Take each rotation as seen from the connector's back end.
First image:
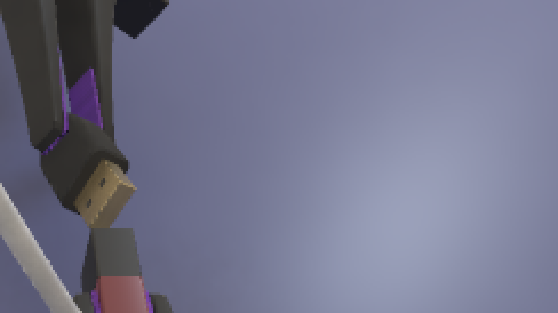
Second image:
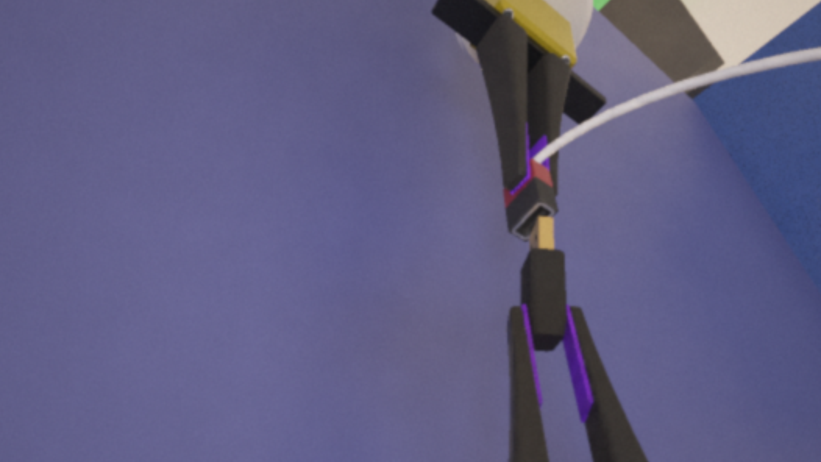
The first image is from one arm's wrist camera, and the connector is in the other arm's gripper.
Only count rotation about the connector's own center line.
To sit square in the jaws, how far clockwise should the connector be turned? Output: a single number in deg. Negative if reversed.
-3

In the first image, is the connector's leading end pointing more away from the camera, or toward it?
toward
